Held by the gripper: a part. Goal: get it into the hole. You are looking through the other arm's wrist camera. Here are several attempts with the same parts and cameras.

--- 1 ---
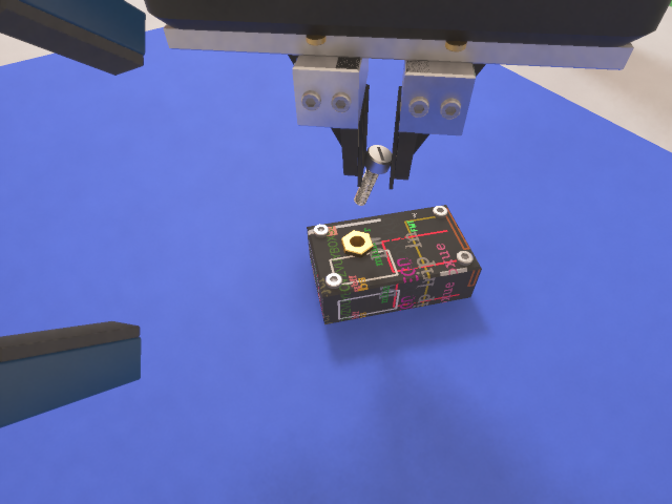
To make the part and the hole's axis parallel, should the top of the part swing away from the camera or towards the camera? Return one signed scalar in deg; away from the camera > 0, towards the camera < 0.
4.1

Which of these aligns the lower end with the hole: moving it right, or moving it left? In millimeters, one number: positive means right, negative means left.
0

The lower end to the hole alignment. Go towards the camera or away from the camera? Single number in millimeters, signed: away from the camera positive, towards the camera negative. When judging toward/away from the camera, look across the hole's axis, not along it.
-4
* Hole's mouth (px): (357, 241)
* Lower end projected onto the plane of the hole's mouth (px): (358, 234)
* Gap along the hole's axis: 19 mm

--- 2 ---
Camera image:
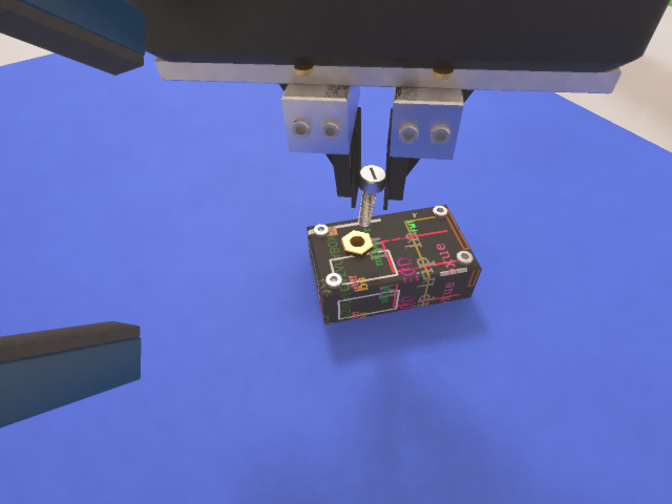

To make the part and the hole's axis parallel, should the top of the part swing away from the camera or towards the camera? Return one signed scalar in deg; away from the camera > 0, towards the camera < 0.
0.8

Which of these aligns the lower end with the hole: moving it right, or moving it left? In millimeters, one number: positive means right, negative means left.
-2

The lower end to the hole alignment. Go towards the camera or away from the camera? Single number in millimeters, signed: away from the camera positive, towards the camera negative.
2
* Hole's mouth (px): (357, 241)
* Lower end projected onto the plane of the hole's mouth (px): (363, 245)
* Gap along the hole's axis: 13 mm

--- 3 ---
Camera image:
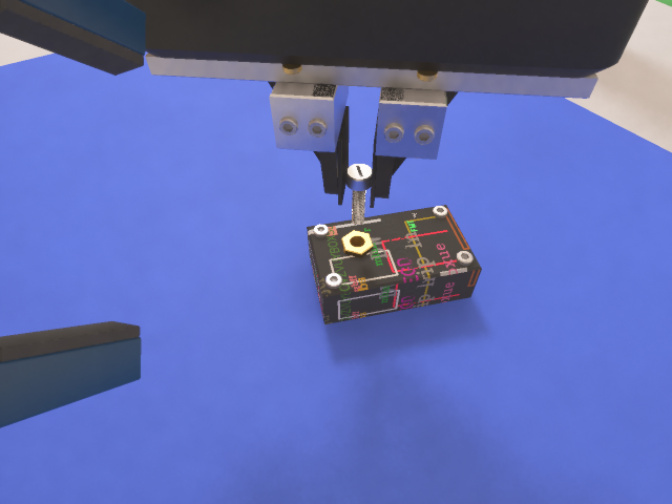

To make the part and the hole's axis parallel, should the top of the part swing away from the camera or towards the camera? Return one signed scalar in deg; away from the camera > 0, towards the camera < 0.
0.0

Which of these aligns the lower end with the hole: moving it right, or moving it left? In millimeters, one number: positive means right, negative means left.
0

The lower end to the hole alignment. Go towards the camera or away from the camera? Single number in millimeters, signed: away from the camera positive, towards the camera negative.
0
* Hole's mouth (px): (357, 241)
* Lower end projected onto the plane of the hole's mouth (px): (357, 241)
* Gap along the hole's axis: 12 mm

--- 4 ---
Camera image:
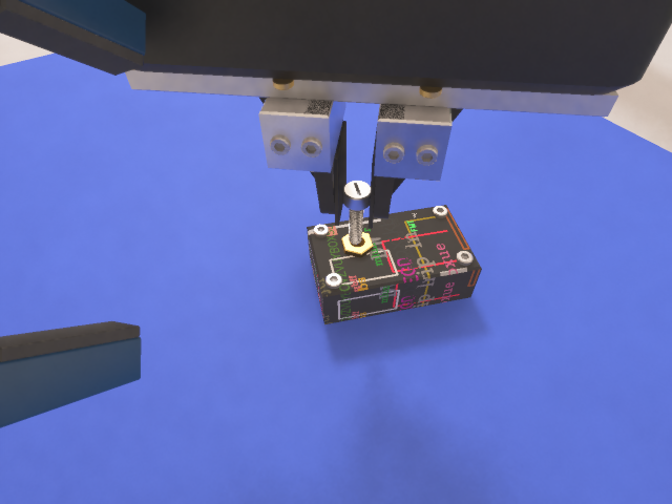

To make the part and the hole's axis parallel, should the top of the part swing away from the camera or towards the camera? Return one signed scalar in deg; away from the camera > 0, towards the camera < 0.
0.0

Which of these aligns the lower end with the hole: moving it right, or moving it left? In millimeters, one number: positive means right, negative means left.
1

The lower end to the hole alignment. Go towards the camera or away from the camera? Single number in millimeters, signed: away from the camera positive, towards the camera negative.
12
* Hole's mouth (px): (357, 241)
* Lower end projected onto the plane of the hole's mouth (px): (354, 263)
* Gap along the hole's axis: 14 mm

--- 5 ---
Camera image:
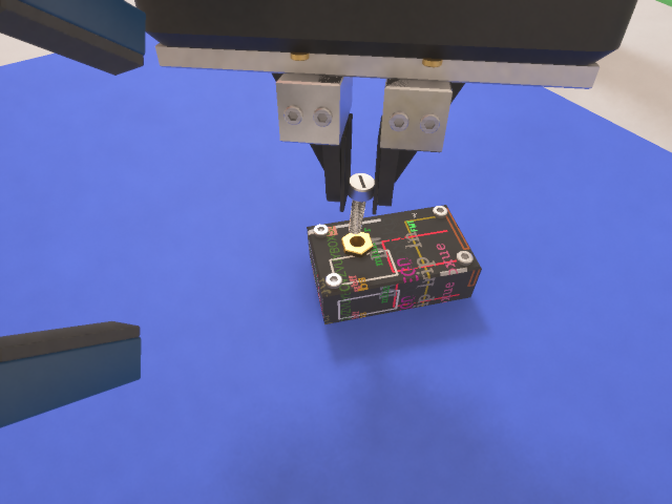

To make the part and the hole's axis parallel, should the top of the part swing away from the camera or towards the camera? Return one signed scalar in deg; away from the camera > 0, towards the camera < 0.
0.7

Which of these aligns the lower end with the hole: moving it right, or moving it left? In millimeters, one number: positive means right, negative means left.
1

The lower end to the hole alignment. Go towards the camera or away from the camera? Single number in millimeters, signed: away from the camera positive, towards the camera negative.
5
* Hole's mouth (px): (357, 241)
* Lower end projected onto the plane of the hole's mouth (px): (354, 250)
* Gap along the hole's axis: 12 mm

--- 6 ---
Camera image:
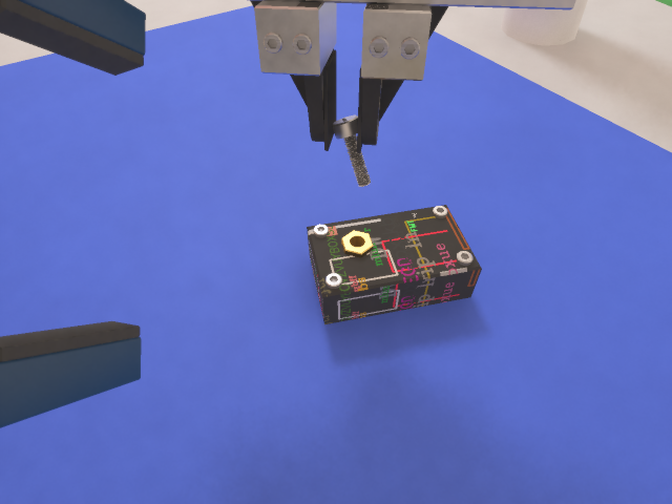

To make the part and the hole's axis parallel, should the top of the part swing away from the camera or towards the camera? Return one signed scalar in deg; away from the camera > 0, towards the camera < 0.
-20.9

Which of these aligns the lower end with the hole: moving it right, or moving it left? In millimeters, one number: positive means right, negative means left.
-2

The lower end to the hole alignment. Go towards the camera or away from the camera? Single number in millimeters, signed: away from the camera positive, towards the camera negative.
-4
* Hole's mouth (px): (357, 241)
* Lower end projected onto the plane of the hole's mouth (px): (362, 234)
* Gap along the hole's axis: 27 mm

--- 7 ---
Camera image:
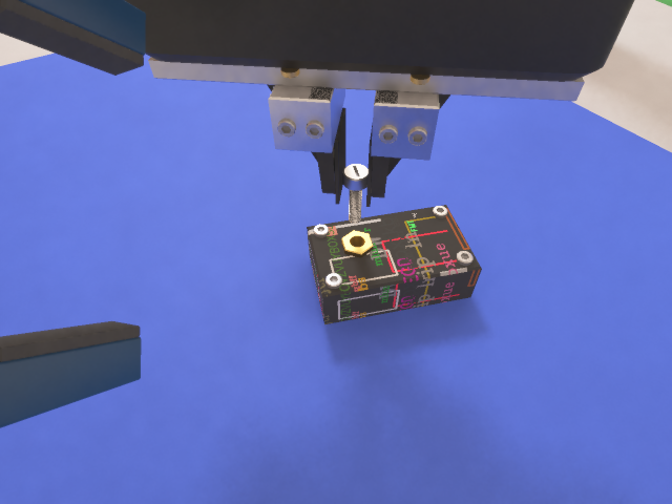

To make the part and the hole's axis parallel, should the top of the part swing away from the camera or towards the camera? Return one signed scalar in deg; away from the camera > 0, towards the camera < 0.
-0.1

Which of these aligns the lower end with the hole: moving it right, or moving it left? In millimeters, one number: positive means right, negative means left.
1

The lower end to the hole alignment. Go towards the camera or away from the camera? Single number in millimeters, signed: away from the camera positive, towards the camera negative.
-3
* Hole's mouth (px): (357, 241)
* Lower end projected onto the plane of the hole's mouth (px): (354, 235)
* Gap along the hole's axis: 9 mm

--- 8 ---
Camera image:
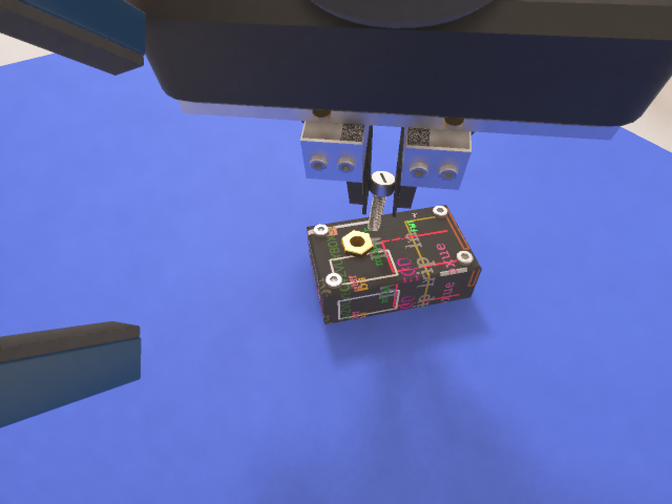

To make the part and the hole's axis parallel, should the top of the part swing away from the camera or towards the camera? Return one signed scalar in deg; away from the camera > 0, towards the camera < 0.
-4.5

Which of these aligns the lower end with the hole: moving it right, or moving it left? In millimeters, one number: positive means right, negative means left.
-6

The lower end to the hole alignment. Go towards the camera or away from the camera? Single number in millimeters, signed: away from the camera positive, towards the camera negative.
-3
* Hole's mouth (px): (357, 241)
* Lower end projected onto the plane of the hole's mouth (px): (372, 237)
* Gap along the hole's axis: 6 mm
